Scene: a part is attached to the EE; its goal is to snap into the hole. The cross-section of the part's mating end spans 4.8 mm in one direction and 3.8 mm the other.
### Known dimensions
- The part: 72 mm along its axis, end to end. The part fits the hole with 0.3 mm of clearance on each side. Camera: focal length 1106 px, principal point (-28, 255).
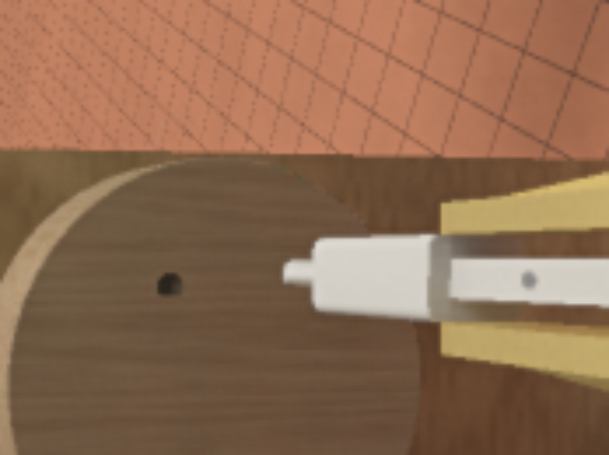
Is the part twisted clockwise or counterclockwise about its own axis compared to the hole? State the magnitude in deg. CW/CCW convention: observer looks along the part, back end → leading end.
Unclear from this view: somewhere between 12° clockwise and 23° counterclockwise. A closer look or another angle would help.

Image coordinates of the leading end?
(294, 274)

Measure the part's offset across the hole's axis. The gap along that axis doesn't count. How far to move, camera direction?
11 mm toward the camera.

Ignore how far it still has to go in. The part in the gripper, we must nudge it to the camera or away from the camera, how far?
To the camera, 11 mm.

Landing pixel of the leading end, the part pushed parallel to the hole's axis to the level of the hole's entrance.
(222, 272)

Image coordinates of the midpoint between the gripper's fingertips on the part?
(464, 278)

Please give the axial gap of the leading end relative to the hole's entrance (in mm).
27

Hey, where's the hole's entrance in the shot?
(170, 286)
